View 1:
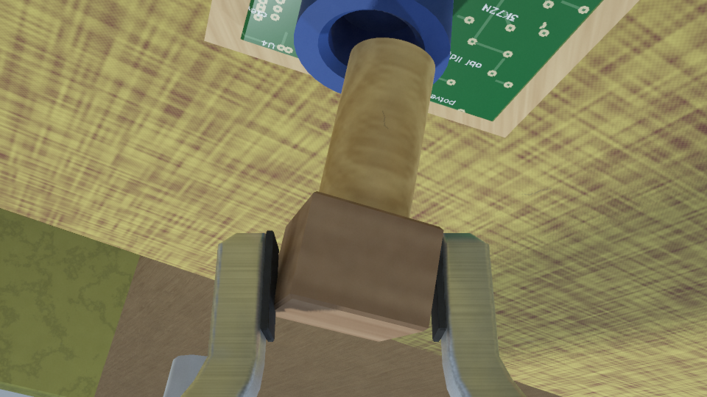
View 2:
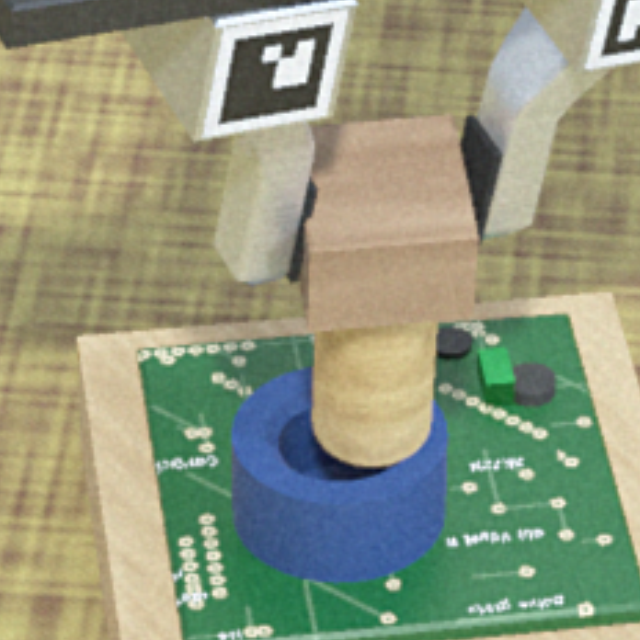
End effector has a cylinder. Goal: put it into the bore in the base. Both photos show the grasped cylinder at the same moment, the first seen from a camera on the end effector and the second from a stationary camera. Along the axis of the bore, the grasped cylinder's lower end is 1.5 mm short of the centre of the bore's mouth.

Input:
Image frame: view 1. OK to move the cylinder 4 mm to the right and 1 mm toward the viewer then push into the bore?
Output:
Not yet. That move goes the wrong way. Swing the cylinder's rear end 3° to the right and 10° toward the viewer, pivoting on its tip. Move the cylinder 4 mm to the left and 1 mm toward the viewer. Then push it straight in.
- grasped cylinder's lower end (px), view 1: (392, 63)
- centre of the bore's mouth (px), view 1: (371, 50)
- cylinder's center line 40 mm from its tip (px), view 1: (346, 293)
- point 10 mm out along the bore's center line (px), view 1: (364, 96)
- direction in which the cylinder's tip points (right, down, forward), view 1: [0.19, -0.92, 0.34]
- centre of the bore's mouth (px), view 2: (339, 433)
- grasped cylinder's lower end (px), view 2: (371, 419)
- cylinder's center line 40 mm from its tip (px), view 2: (381, 204)
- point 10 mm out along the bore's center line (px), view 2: (340, 370)
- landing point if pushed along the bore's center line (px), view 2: (371, 429)
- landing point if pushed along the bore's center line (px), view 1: (393, 56)
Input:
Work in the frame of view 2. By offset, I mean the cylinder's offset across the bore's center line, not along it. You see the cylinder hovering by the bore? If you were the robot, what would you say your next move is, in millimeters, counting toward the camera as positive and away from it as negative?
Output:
+1 mm
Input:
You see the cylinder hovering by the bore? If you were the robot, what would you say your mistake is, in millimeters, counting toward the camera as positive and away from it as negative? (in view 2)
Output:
-1 mm
